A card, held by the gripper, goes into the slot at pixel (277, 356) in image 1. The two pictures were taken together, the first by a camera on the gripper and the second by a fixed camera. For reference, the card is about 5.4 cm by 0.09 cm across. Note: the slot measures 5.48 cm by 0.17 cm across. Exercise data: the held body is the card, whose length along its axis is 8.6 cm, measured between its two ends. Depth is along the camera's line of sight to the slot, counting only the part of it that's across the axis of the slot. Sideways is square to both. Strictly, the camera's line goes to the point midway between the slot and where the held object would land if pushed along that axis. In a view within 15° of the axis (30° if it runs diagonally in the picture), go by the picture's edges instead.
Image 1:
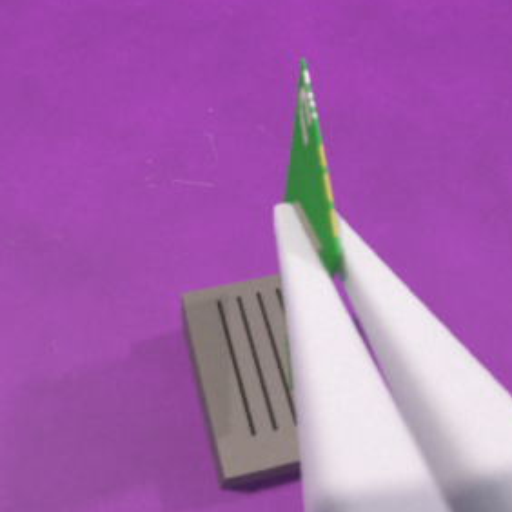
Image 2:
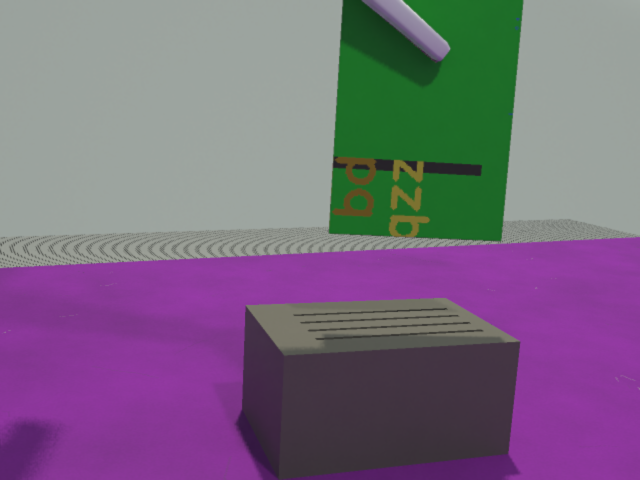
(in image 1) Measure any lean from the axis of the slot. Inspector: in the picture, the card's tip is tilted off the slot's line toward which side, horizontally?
Right
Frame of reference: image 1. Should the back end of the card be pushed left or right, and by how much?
Right, 3°
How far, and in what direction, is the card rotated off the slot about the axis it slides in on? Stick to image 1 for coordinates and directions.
12 degrees clockwise
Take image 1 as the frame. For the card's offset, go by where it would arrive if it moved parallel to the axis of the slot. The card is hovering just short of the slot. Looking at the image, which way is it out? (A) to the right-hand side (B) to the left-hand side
B
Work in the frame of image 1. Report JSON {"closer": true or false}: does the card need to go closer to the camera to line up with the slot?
{"closer": true}
